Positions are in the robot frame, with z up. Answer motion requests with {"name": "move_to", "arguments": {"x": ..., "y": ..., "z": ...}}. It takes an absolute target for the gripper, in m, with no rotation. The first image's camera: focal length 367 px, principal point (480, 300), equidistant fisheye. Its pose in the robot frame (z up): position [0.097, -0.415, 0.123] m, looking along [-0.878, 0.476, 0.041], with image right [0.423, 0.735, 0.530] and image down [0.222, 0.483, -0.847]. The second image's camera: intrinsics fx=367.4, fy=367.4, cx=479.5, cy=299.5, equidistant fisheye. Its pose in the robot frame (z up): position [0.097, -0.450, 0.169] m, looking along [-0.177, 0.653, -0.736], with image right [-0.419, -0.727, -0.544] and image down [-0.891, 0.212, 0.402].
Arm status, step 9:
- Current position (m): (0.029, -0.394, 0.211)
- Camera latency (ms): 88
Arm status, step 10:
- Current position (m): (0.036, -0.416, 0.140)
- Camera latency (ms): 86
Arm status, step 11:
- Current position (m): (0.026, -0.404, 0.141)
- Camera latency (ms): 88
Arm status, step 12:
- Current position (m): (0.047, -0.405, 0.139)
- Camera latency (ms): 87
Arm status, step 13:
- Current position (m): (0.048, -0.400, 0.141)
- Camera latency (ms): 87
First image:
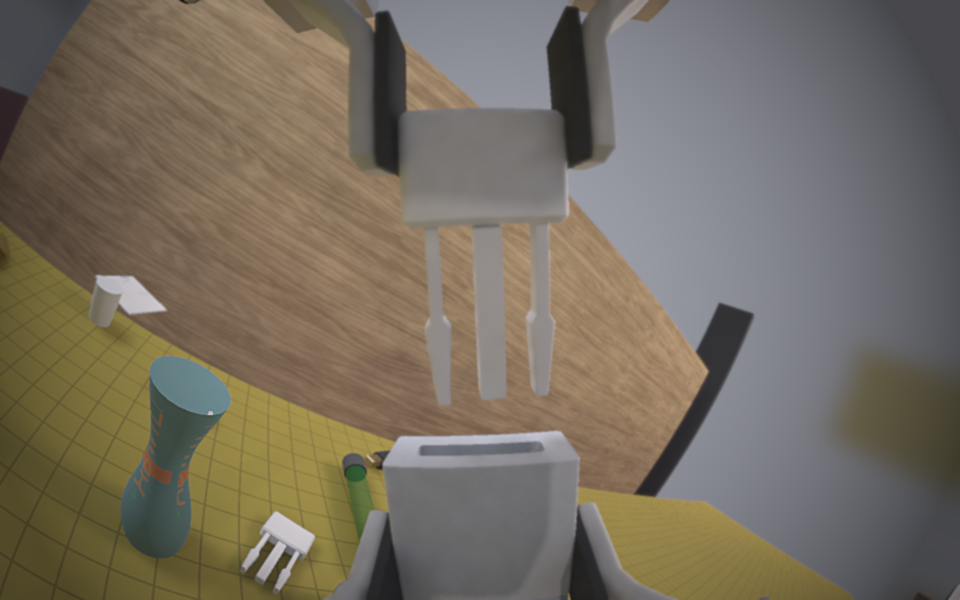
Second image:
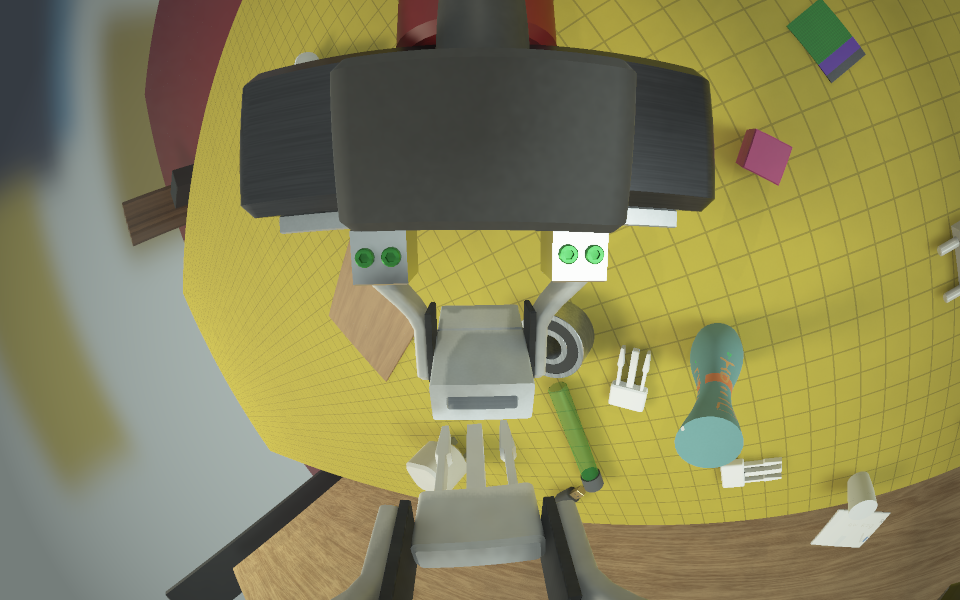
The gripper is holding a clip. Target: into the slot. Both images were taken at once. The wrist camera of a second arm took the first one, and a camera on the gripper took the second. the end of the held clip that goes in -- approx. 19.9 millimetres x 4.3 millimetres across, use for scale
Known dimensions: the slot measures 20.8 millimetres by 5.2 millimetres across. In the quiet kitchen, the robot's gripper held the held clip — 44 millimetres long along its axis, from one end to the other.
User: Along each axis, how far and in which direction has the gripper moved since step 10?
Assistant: (0.012, 0.016, 0.001)
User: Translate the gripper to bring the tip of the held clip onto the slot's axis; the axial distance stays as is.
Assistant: {"name": "move_to", "arguments": {"x": 0.048, "y": -0.402, "z": 0.140}}
